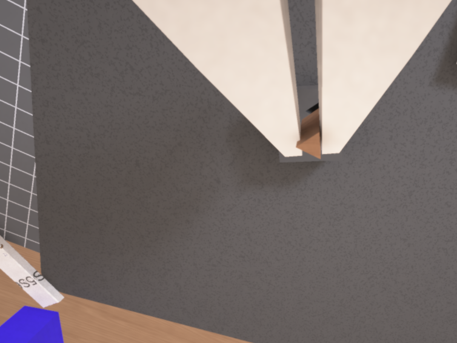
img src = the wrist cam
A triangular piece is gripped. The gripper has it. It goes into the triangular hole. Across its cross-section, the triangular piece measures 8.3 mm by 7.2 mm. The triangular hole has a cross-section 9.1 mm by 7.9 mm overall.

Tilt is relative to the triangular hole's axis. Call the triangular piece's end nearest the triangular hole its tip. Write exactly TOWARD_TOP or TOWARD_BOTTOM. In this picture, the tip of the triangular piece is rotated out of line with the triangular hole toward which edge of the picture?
TOWARD_TOP

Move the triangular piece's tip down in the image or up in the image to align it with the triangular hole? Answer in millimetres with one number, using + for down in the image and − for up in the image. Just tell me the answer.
0.4
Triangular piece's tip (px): x=313, y=118
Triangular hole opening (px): x=316, y=110
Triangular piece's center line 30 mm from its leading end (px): x=312, y=141
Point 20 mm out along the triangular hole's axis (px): x=316, y=119
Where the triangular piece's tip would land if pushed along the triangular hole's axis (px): x=314, y=109
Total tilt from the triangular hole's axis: 2.2°
